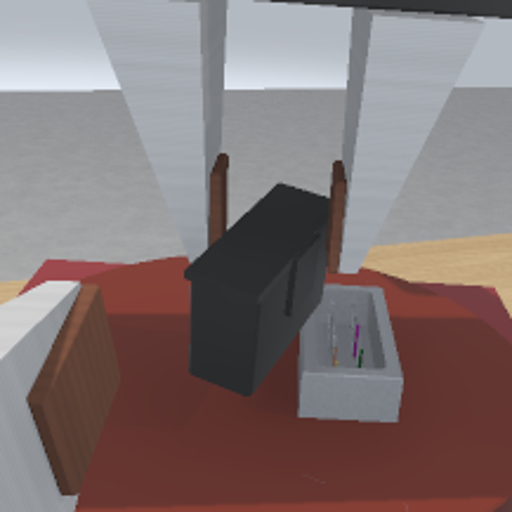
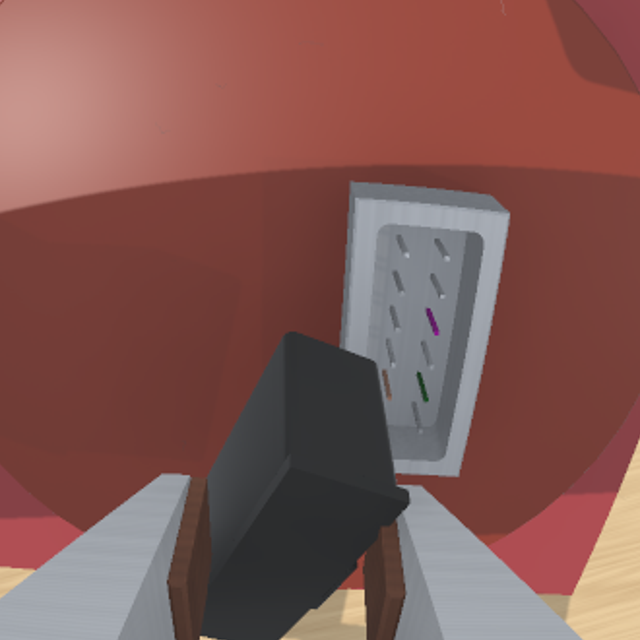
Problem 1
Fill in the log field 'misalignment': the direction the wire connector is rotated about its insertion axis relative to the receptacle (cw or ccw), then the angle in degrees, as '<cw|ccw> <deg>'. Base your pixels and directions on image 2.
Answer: cw 23

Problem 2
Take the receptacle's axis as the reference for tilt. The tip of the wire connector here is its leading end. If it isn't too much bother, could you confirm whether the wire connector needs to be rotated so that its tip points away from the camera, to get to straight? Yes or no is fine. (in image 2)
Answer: Yes

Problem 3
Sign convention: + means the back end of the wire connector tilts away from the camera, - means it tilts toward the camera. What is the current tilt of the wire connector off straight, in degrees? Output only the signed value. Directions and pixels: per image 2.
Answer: +11

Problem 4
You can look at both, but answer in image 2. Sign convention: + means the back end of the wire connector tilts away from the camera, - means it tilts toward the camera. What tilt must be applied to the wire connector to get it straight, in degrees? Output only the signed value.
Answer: -11

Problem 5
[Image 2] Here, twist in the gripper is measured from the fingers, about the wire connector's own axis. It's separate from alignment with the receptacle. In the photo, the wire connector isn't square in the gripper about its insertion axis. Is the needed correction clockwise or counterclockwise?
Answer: Counterclockwise

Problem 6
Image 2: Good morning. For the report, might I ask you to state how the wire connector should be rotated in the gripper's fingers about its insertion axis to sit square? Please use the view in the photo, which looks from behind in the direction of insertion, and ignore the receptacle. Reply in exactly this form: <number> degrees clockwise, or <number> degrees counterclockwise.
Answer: 23 degrees counterclockwise

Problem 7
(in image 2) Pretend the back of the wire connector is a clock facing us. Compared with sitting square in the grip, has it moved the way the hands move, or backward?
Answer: It has moved the way the hands move, 23°.

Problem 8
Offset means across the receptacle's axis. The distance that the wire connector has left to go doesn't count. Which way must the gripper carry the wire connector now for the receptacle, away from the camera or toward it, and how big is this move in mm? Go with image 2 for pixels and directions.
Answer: Toward the camera, 10.5 mm.

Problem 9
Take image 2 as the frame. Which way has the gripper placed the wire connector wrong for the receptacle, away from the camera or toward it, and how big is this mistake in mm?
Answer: Away from the camera, 10.5 mm.

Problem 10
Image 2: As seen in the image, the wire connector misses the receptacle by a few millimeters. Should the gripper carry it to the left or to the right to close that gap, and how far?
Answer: To the right, 22.2 mm
